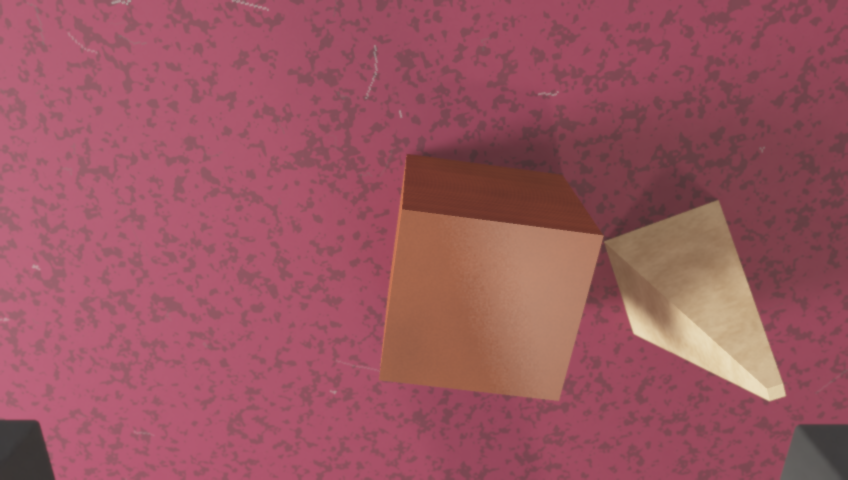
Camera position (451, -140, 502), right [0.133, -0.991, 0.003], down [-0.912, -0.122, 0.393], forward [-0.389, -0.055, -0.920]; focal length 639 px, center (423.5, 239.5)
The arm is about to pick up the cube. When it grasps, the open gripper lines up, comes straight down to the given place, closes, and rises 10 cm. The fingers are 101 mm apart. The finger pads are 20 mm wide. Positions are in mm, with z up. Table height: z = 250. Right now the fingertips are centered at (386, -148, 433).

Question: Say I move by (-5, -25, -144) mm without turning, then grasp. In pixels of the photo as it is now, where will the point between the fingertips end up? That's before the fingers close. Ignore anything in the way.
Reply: (490, 196)

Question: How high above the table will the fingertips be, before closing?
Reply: 39 mm

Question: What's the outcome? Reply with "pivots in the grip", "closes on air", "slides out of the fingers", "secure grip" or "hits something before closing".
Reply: secure grip

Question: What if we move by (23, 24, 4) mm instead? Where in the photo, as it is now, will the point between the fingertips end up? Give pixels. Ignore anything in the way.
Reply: (244, 331)

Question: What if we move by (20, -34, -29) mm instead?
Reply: (633, 287)

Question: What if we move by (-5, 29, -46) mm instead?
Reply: (276, 317)
